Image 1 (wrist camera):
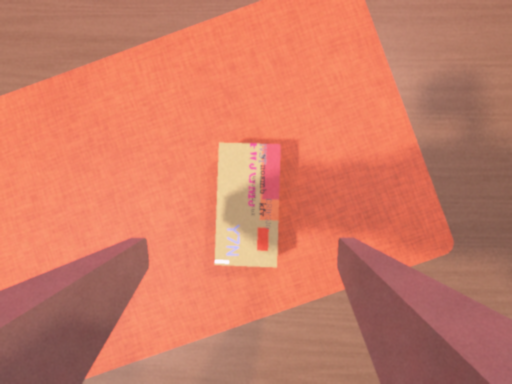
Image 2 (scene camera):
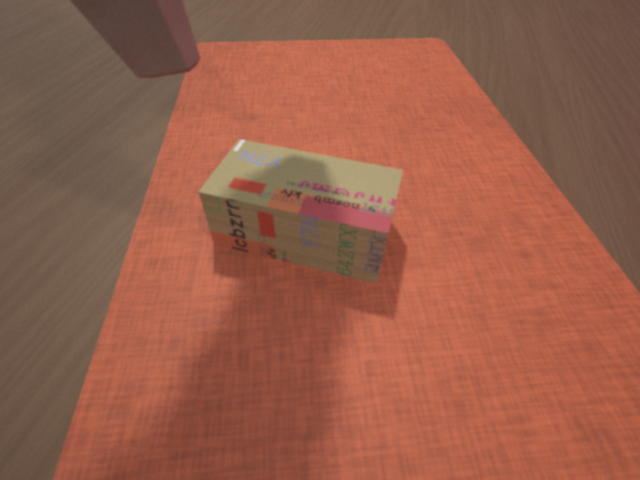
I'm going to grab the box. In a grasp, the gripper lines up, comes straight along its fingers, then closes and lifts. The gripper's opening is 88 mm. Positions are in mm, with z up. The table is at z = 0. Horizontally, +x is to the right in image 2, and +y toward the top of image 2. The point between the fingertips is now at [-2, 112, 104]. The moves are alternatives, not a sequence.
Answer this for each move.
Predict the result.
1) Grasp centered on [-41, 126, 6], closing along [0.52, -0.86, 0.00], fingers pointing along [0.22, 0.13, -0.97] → A finger catches its edge, and pushes it aside.
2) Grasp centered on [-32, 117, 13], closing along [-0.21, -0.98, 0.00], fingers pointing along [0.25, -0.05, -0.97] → A finger catches its edge, and pushes it aside.
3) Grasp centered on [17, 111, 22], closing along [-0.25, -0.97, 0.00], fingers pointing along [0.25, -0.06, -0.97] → It's held firmly, and lifts cleanly.
